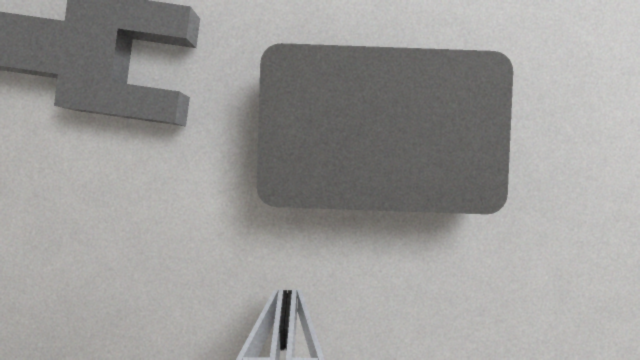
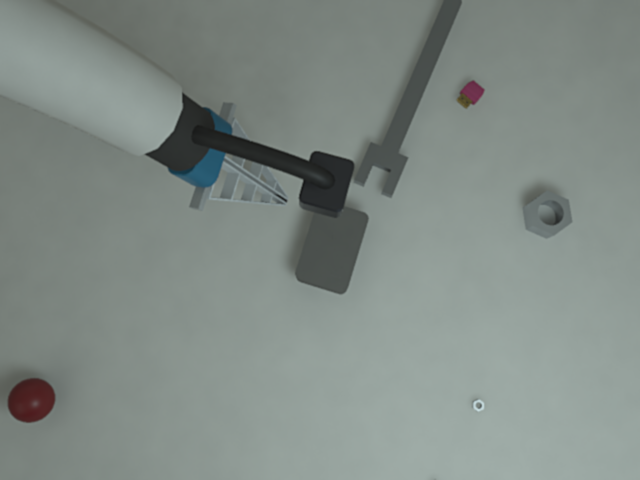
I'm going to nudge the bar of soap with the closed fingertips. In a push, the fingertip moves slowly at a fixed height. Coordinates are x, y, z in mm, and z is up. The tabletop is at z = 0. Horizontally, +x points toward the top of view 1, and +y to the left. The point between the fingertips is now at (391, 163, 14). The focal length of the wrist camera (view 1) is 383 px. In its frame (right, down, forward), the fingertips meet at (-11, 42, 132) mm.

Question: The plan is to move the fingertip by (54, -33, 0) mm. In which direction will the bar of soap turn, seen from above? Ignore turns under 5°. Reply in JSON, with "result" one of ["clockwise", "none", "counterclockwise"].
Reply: {"result": "none"}

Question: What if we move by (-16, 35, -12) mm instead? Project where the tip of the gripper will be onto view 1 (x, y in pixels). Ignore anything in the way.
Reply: (197, 332)

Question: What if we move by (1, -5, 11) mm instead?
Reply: (300, 309)
